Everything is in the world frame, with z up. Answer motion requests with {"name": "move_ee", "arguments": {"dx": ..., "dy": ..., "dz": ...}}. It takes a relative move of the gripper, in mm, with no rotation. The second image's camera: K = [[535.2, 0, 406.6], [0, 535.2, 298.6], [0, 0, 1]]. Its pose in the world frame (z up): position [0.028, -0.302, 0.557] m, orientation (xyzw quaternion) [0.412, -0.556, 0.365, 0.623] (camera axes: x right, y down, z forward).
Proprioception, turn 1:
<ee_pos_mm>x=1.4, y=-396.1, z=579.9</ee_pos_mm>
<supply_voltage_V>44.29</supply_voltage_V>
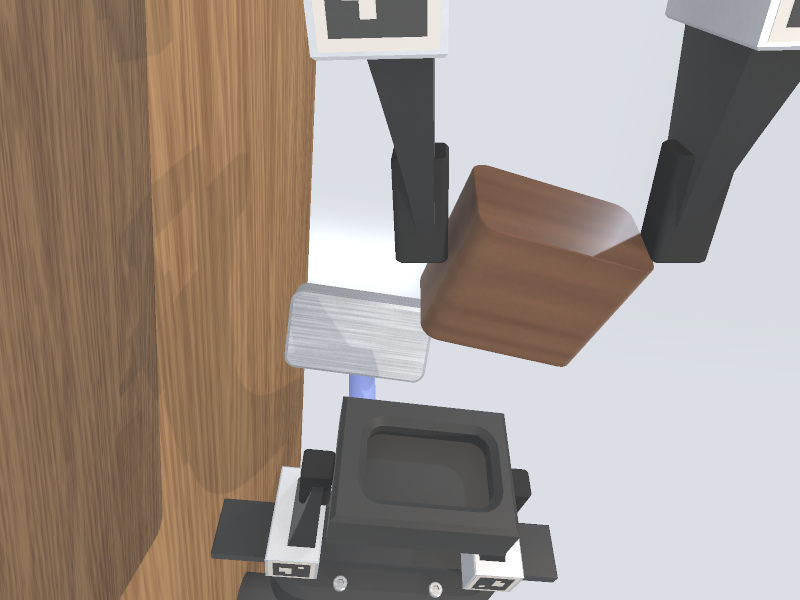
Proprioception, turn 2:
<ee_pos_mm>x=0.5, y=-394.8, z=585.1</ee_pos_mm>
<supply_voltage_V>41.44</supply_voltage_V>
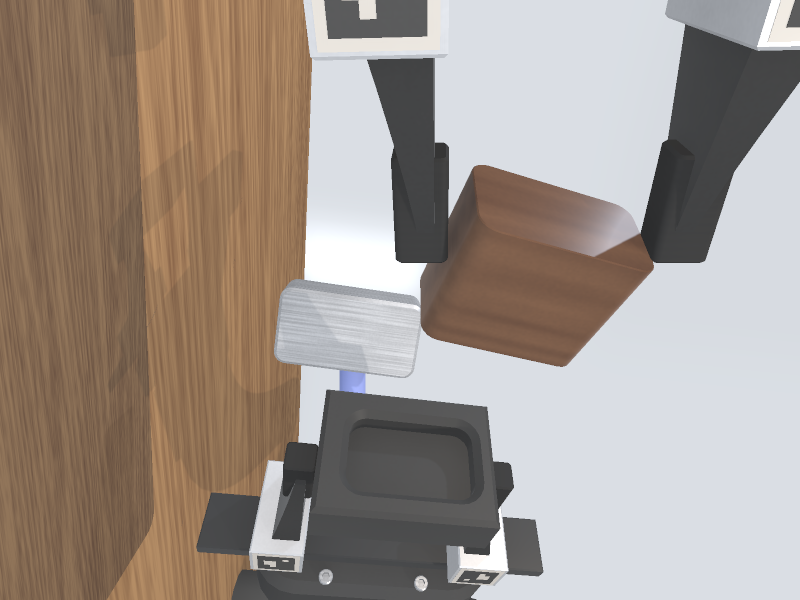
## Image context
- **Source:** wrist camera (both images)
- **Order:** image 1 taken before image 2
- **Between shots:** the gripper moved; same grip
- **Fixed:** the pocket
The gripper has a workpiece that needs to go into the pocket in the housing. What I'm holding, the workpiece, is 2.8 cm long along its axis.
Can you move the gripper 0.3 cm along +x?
{"name": "move_ee", "arguments": {"dx": 3.0, "dy": 0.0, "dz": 0.0}}

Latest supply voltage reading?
41.44 V

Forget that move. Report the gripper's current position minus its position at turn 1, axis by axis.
x=-0.9, y=1.3, z=5.2
